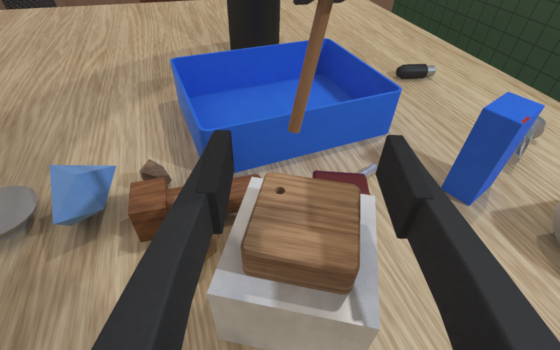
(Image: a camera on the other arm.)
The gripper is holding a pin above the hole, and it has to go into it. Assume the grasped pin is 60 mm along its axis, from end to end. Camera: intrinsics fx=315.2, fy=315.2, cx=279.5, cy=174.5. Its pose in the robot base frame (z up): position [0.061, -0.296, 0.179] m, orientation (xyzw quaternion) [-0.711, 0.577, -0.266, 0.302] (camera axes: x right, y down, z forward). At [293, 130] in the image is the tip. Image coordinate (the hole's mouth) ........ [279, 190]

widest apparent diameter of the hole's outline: 10 px
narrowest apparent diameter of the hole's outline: 7 px
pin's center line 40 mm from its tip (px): [320, 21]
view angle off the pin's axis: 67 degrees
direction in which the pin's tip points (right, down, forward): [-0.20, 0.83, 0.52]
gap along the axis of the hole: 39 mm
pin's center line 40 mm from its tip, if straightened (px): [301, 24]
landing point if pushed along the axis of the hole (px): [288, 197]
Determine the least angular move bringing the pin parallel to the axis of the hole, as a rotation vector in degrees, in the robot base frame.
[-8, -12, 0]
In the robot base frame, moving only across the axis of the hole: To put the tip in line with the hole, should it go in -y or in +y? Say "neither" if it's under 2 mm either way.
+y
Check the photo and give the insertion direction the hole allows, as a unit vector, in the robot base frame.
[0.00, 0.00, -1.00]
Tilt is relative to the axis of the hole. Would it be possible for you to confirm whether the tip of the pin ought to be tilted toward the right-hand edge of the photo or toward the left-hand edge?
It ought to be tilted toward the right-hand edge.
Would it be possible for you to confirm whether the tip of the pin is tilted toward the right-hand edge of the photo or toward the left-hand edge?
It is tilted toward the left-hand edge.
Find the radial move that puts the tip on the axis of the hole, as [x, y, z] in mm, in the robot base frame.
[3.8, 5.1, 0.0]
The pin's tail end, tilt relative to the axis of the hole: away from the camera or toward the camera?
away
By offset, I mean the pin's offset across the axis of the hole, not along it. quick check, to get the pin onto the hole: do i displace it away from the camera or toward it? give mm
away from the camera, 4 mm
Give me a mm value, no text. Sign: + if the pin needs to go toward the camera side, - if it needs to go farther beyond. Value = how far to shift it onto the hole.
-4
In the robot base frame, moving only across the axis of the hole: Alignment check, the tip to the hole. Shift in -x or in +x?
+x
